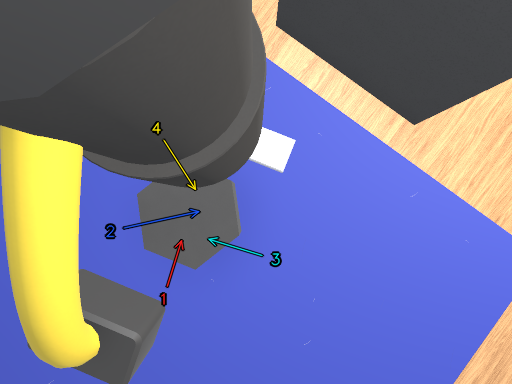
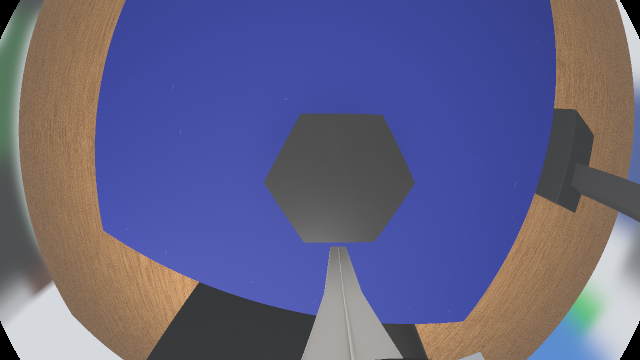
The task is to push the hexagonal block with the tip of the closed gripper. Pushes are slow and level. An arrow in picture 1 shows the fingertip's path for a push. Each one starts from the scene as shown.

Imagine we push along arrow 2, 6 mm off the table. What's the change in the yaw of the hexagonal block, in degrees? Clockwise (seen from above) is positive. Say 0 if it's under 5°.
0

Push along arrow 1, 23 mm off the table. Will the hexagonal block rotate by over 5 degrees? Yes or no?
No
